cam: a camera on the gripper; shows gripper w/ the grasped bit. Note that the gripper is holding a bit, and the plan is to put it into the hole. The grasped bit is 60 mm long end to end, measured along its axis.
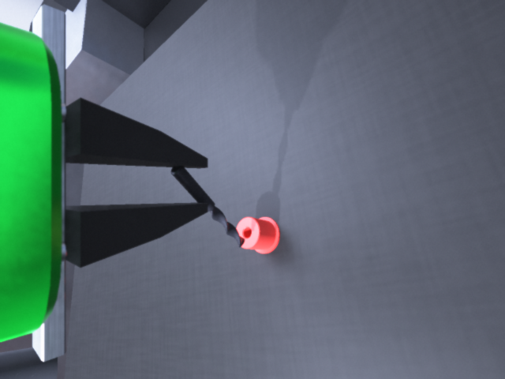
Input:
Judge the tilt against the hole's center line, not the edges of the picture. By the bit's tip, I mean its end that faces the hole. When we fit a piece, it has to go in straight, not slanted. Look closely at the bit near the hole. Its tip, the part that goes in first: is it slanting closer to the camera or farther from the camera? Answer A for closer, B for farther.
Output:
B
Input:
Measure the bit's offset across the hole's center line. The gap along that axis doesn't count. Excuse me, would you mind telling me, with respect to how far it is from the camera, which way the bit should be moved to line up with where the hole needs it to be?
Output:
Farther from the camera
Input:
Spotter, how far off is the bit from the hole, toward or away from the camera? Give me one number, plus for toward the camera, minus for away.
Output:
+4 mm
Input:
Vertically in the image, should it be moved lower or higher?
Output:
Higher
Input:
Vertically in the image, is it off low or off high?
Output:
Low
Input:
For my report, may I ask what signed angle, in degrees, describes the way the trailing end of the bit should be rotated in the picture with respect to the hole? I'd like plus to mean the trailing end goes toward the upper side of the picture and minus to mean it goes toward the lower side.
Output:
-26.7°
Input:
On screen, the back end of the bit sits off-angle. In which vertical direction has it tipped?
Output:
Up
